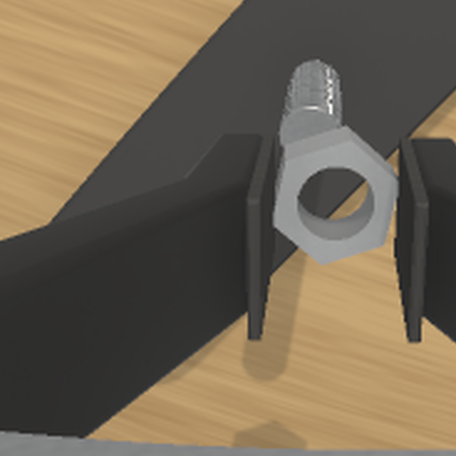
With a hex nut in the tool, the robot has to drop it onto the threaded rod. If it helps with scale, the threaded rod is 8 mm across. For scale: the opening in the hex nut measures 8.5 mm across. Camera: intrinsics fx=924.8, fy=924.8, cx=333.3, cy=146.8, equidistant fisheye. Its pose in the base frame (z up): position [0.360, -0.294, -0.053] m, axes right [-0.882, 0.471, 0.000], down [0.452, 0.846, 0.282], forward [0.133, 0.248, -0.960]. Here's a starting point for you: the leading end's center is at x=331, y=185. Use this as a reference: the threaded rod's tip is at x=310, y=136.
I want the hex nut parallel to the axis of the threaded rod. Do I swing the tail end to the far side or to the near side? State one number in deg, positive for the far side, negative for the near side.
1

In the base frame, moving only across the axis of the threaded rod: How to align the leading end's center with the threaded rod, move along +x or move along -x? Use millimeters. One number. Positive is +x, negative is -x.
1.0

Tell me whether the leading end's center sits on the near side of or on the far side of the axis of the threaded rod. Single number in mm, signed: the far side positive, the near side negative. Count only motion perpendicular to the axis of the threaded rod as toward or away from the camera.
2.9

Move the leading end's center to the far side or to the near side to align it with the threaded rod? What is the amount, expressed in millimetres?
near side, 2.9 mm

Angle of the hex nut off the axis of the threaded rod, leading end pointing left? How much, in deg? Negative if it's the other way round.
4

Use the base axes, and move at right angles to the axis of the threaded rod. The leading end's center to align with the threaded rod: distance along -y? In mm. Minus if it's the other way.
4.0

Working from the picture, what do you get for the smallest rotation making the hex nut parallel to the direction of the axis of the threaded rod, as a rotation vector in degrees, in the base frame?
[1, 4, 0]

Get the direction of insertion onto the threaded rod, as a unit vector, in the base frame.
[0.00, 0.00, -1.00]

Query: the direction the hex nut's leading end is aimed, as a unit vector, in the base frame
[0.07, -0.02, -1.00]
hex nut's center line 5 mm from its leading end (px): x=334, y=198
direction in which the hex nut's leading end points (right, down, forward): [-0.07, -0.27, 0.96]
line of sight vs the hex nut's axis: 18°
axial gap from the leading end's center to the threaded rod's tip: 10.3 mm
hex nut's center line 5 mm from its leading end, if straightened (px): x=331, y=199
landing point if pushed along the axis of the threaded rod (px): x=332, y=159
